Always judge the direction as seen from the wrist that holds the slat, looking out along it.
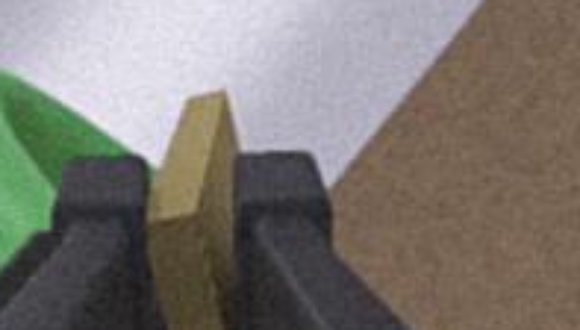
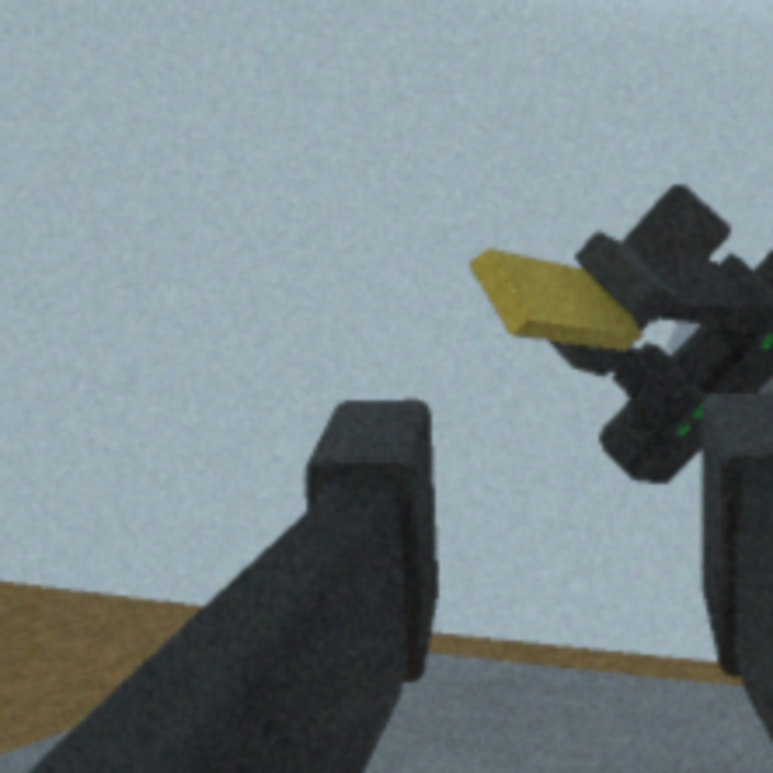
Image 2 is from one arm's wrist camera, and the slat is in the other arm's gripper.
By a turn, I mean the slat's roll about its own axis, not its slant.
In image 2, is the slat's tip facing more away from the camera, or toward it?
toward

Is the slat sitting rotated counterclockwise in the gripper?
yes

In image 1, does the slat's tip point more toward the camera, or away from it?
away
